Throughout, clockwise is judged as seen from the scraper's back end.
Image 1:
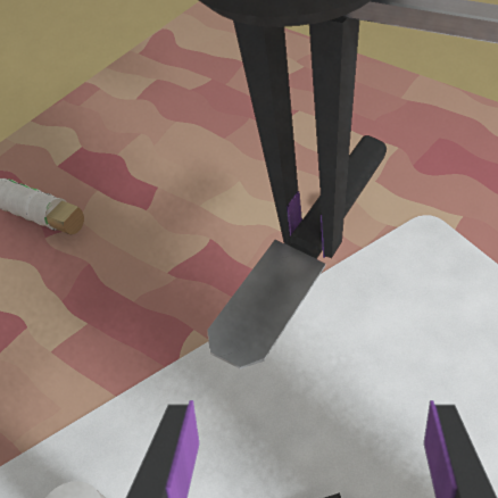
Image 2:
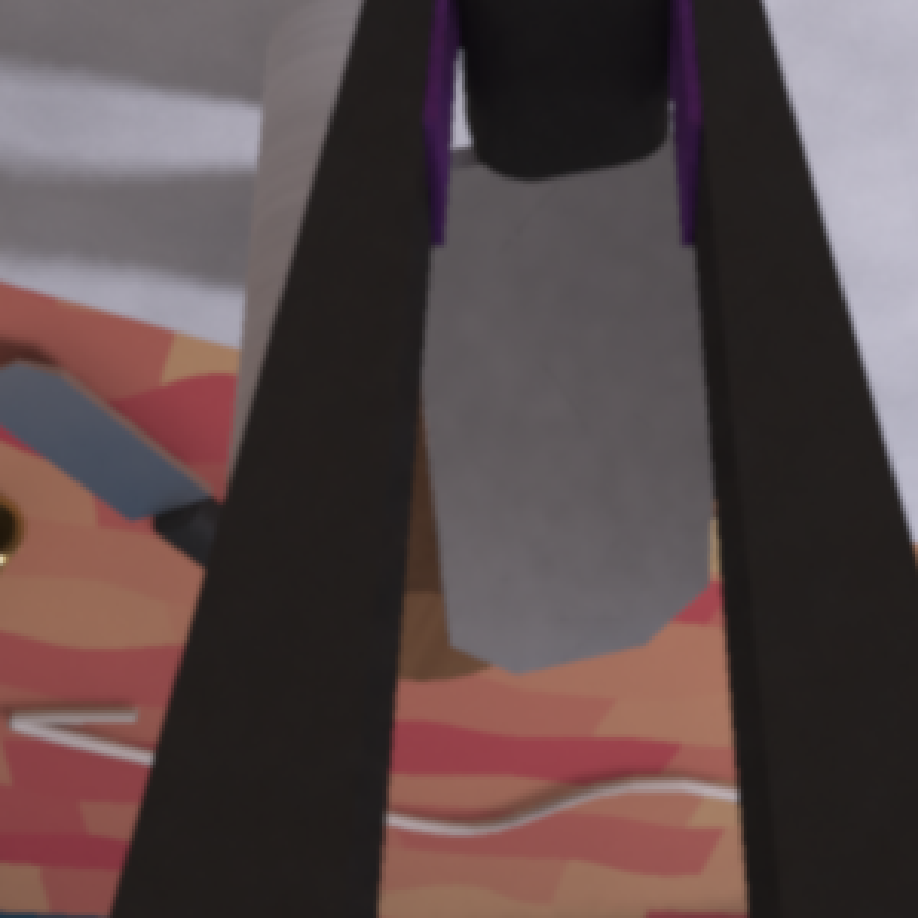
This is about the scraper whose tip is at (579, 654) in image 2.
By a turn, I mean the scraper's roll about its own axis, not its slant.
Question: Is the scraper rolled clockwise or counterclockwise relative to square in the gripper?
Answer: counterclockwise
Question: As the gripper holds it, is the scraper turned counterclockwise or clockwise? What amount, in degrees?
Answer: counterclockwise, 13.3 degrees
